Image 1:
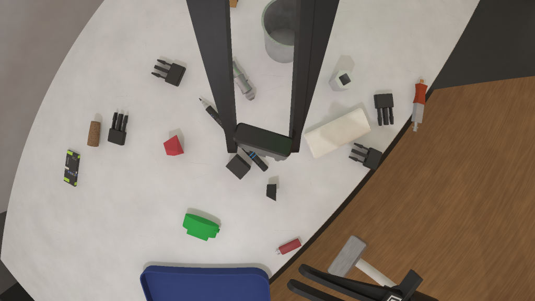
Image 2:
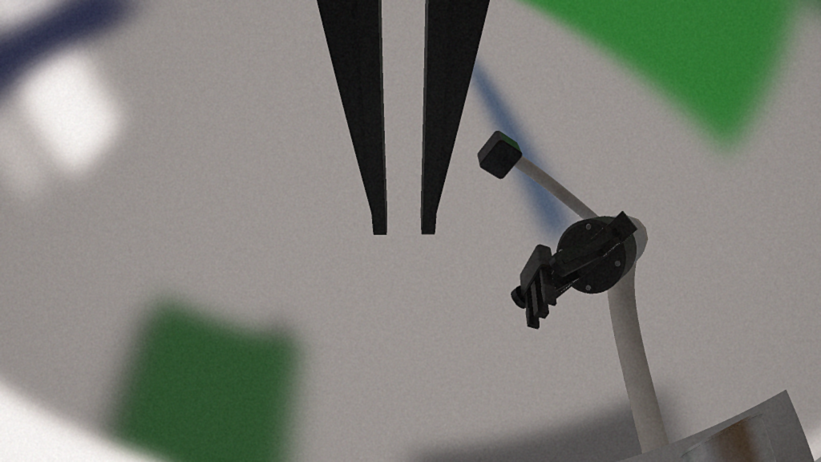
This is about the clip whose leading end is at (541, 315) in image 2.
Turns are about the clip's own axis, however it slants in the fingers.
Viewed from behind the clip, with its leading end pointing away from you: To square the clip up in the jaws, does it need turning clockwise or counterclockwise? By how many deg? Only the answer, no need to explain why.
counterclockwise, 18°
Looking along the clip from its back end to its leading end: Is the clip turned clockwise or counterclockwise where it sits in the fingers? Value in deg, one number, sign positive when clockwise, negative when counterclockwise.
18
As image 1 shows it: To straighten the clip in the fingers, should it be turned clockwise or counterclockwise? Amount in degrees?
counterclockwise, 18°
